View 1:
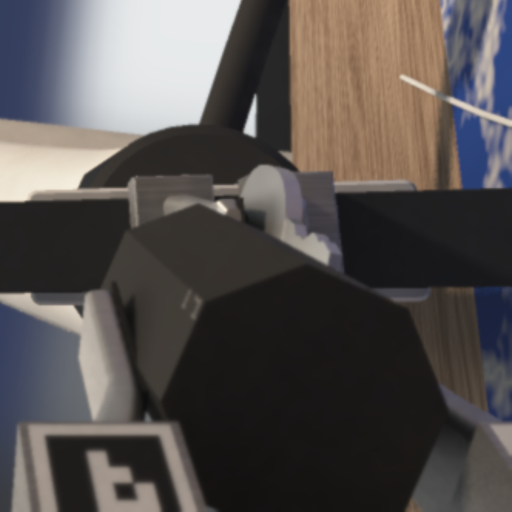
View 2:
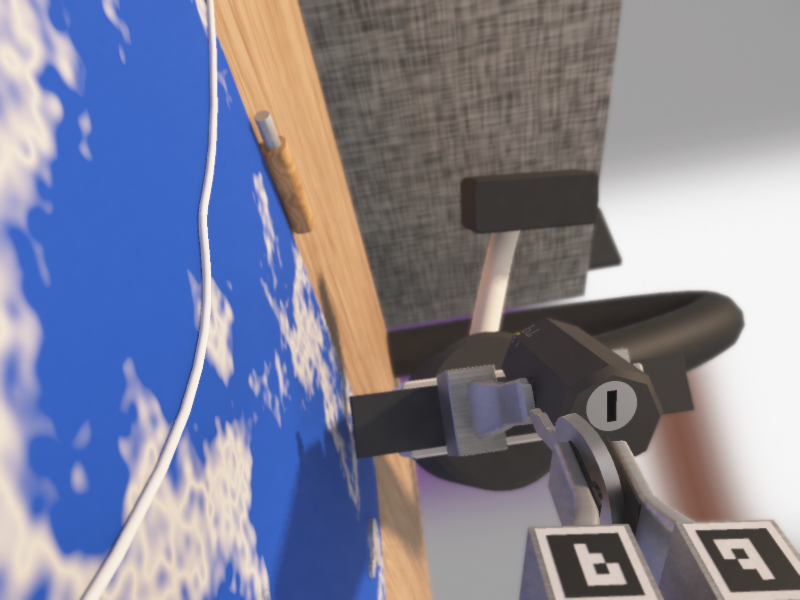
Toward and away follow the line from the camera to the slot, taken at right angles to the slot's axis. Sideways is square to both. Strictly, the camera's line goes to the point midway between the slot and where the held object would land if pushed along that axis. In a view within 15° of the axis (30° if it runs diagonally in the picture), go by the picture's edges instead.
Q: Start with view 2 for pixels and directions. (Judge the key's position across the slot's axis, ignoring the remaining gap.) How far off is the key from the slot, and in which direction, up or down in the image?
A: 15.9 mm down

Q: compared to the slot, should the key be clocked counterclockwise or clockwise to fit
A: clockwise

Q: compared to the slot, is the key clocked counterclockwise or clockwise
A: counterclockwise

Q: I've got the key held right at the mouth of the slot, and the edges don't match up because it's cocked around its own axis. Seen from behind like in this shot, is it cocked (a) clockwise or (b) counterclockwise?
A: b

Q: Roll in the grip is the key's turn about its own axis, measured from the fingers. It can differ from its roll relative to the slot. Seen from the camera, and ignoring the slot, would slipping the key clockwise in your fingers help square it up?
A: Yes

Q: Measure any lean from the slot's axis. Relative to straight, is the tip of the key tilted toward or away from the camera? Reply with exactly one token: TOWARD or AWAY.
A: TOWARD

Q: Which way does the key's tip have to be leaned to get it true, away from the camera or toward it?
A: Away

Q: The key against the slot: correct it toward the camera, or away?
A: away

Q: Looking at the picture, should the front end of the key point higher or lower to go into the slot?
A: higher
